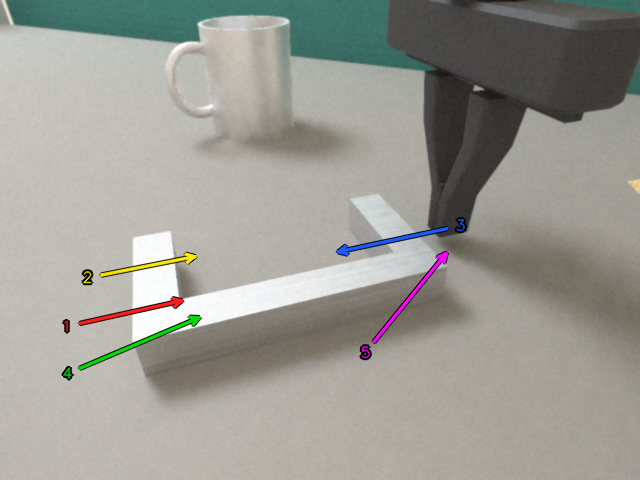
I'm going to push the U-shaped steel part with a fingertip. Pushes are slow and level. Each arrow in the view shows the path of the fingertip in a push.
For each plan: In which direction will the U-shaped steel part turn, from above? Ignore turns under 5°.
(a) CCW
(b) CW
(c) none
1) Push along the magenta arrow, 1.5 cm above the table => a
